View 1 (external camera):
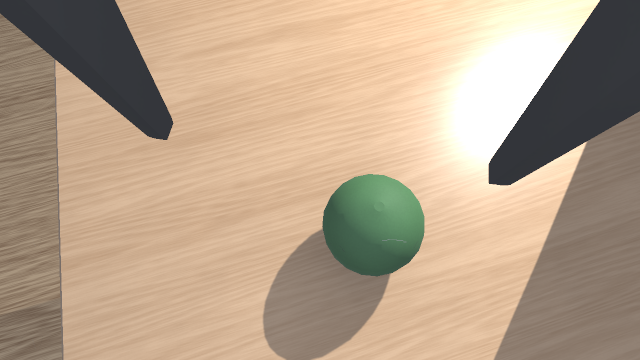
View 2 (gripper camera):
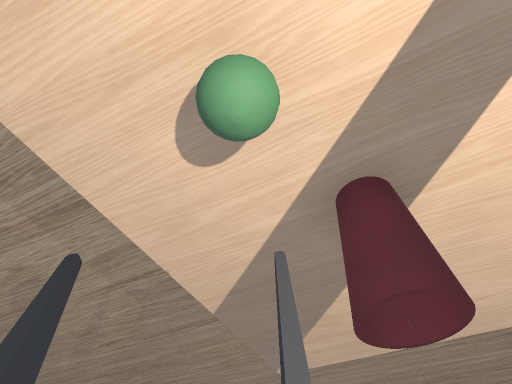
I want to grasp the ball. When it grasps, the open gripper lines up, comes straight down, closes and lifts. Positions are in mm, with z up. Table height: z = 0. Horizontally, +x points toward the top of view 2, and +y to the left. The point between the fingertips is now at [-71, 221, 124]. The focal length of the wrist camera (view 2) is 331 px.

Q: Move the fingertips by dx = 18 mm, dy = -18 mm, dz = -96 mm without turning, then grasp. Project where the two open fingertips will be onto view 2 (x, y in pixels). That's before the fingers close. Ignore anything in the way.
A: [168, 104] and [298, 102]

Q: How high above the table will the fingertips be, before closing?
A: 28 mm

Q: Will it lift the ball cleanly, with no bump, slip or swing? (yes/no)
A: yes

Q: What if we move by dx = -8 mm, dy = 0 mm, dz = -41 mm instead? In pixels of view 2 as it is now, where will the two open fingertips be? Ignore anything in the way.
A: [118, 202] and [269, 201]

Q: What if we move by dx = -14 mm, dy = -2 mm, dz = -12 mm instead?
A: [105, 256] and [275, 254]

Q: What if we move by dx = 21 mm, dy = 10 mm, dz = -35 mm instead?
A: [73, 160] and [249, 158]

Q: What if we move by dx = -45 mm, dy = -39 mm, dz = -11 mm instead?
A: [198, 296] and [348, 295]
